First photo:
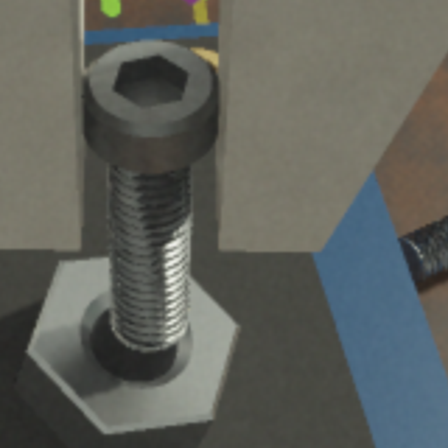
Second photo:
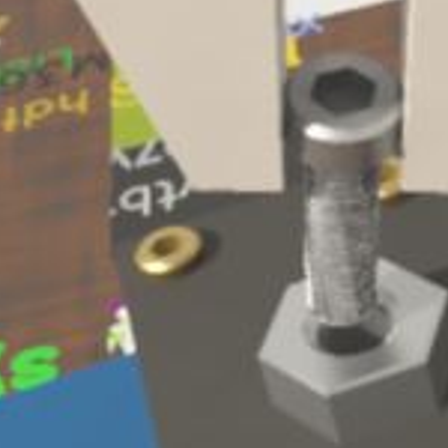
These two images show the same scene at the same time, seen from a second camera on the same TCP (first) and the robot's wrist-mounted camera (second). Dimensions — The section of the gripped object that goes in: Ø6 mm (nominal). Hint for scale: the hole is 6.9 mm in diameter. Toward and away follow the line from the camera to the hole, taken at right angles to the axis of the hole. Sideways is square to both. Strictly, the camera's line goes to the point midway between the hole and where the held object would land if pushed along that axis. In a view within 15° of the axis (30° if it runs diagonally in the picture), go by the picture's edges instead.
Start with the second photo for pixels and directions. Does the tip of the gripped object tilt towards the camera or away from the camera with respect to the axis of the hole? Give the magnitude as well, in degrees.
13° away
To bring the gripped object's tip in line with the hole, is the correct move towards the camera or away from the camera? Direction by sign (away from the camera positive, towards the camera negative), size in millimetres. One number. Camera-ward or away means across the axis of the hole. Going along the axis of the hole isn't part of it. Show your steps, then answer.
The second photo: tip at (341, 300), hole at (352, 319)
The first photo: tip at (149, 322), hole at (136, 336)
Let g be the gap along the axis, d the offset away from the second photo's camera, and s the offset to the right in the second photo
s ≈ -0.4 mm
In the second photo it looks 1.9 mm out along the axis: 0.76 g + 0.65 d = 1.9
In the first photo it looks 1.3 mm out along the axis: 0.52 g - 0.73 d - 0.45 s = 1.3
Solving: g = 2.4 mm, d = 0.2 mm
Final answer: -0.2
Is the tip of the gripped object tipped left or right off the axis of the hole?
Left
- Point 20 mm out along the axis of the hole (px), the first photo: (200, 196)
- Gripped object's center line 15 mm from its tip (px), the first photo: (150, 184)
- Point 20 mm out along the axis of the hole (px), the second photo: (299, 133)
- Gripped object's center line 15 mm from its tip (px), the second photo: (342, 180)
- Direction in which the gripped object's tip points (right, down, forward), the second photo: [-0.01, 0.70, 0.71]
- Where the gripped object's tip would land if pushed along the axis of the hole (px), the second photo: (347, 320)
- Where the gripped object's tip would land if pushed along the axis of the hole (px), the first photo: (142, 337)
